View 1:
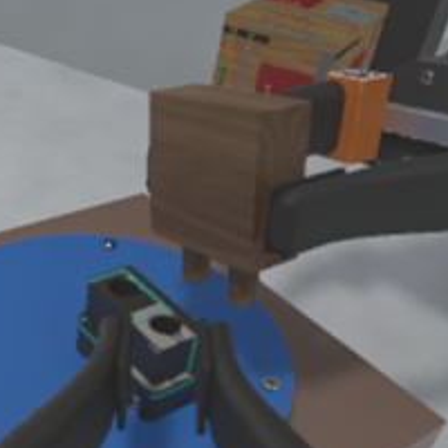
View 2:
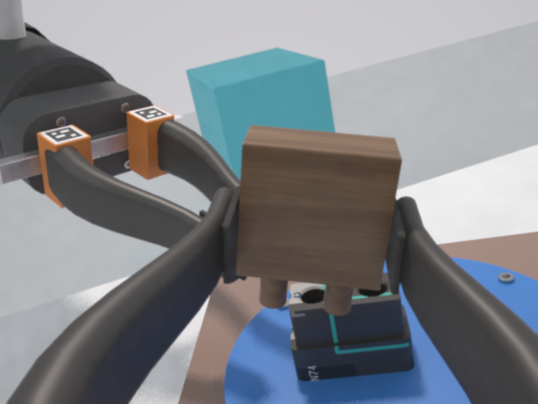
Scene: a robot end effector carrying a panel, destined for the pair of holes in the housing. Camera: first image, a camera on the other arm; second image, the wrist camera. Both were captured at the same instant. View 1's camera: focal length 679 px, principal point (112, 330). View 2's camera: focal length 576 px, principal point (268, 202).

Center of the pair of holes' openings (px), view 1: (144, 304)
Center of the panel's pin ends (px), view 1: (218, 288)
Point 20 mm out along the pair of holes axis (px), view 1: (153, 248)
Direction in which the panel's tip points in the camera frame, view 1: [0.04, 0.88, 0.48]
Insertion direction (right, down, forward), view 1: [-0.10, 0.76, 0.65]
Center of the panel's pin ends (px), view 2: (304, 305)
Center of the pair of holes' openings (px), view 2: (342, 291)
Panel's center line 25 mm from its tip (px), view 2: (311, 235)
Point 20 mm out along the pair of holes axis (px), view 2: (334, 240)
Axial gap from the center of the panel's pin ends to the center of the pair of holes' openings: 8 mm
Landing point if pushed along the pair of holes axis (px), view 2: (308, 325)
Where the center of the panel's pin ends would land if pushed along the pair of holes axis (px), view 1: (213, 308)

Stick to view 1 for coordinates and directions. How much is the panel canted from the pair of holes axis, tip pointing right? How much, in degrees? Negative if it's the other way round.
10

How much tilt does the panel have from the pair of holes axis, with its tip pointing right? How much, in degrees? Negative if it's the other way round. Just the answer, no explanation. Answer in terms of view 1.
10

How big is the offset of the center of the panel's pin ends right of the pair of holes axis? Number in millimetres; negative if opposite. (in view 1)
21

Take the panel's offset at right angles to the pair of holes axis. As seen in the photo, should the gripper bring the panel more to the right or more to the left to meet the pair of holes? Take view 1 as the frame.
It should bring it more to the left.

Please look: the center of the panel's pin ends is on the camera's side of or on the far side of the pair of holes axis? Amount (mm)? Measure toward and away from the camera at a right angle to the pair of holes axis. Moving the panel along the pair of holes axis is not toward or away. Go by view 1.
4 mm to the far side

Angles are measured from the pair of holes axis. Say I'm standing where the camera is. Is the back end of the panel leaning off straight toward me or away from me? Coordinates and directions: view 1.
Away

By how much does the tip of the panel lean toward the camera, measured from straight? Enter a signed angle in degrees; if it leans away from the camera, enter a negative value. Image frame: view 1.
10°
